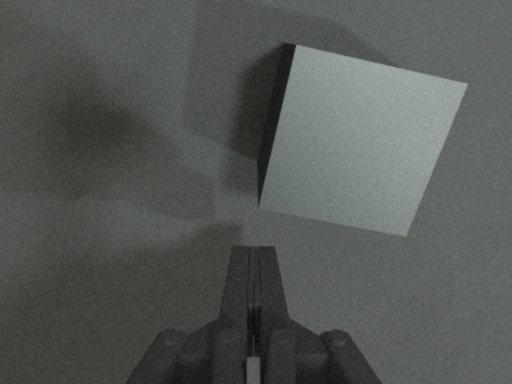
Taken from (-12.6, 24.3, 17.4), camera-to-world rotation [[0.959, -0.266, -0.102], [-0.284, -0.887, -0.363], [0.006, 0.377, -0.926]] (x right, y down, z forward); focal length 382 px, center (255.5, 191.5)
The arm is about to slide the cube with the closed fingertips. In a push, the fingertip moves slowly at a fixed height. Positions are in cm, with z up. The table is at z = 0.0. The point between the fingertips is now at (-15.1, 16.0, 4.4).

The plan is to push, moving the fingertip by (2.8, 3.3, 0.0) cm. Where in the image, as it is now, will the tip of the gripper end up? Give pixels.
(301, 175)

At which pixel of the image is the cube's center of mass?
(339, 131)

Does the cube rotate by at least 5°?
Yes.
